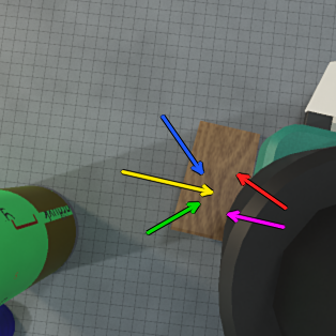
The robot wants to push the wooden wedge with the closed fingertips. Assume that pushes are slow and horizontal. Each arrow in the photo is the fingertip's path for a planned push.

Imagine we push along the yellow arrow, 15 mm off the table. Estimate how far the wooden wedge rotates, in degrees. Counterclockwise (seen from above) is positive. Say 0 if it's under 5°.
0
